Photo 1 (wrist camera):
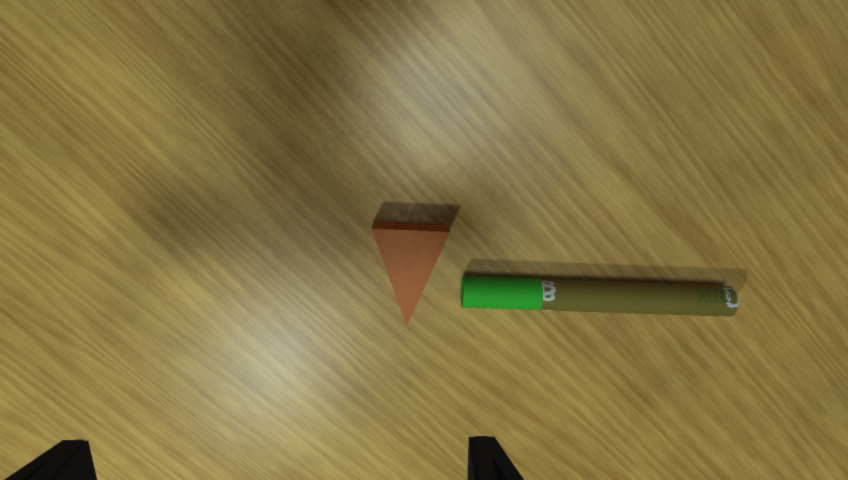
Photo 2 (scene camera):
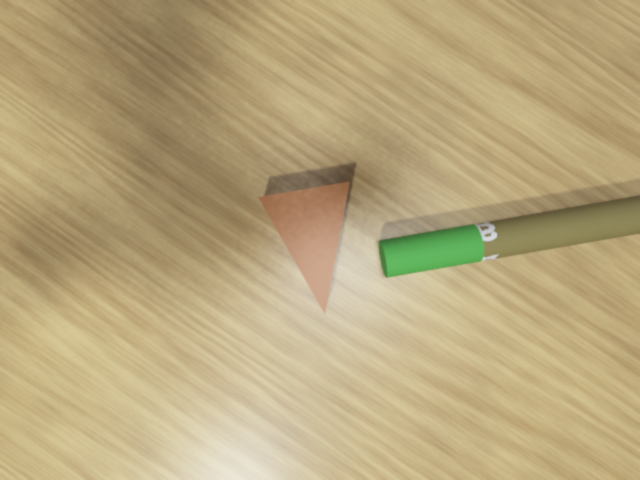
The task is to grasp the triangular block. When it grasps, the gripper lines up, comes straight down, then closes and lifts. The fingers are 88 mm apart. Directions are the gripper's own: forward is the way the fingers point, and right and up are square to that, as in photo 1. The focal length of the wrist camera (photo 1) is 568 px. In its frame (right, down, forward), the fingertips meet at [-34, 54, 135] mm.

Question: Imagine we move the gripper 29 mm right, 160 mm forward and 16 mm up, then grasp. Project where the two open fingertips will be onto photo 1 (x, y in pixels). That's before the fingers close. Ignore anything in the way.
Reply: [320, 215] and [498, 214]

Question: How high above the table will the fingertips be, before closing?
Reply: 6 mm

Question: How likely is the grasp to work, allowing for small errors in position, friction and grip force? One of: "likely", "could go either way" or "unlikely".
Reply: could go either way

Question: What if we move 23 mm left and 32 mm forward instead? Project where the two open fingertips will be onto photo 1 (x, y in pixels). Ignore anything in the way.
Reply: [75, 392] and [380, 389]

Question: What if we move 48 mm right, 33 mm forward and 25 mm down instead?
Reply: [326, 458] and [613, 455]

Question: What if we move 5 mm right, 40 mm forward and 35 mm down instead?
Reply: [197, 470] and [470, 467]

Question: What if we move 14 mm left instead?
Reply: [33, 469] and [406, 465]

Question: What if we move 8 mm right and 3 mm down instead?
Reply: [130, 478] and [499, 474]
